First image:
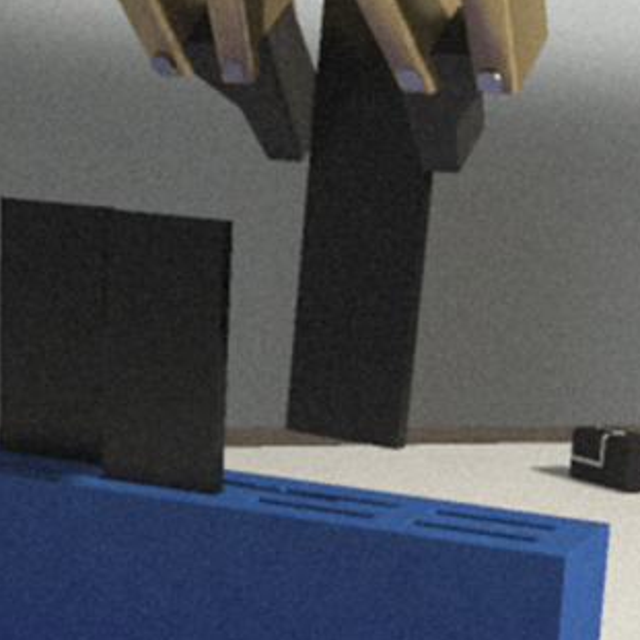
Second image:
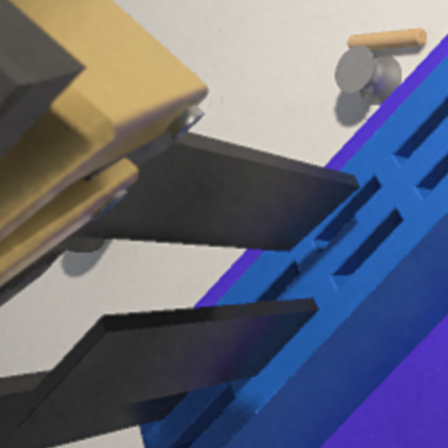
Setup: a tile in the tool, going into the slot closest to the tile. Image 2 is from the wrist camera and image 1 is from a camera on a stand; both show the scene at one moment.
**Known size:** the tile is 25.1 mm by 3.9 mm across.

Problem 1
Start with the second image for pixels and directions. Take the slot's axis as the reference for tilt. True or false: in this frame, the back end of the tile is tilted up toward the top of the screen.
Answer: True
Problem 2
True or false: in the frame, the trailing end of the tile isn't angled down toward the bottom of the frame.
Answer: True
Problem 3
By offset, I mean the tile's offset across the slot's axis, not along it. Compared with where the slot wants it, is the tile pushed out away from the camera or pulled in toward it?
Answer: Pulled in
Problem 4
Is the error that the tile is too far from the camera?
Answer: No
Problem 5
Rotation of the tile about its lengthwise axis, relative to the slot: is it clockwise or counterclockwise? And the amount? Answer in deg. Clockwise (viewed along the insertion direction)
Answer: clockwise, 3.9°
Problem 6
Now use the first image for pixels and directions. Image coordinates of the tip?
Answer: (344, 439)
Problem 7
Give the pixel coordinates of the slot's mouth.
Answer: (339, 497)
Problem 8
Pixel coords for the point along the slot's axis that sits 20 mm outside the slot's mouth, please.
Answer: (344, 400)
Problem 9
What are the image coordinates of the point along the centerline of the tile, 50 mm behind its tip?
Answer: (368, 186)
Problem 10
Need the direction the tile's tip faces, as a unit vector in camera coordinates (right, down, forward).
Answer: [-0.12, 0.97, 0.18]
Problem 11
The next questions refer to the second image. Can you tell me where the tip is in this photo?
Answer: (322, 213)
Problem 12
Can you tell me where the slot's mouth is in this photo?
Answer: (346, 213)
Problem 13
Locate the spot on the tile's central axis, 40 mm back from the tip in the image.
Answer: (180, 190)
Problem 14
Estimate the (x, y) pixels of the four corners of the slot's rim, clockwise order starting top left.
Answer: (373, 174), (380, 186), (318, 252), (311, 240)
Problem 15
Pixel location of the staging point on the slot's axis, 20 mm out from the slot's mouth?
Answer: (291, 208)
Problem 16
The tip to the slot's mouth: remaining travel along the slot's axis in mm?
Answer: 13 mm
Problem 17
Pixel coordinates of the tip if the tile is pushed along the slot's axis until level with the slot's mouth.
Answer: (355, 216)
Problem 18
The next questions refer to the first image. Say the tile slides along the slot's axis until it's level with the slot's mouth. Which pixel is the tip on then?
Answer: (341, 500)
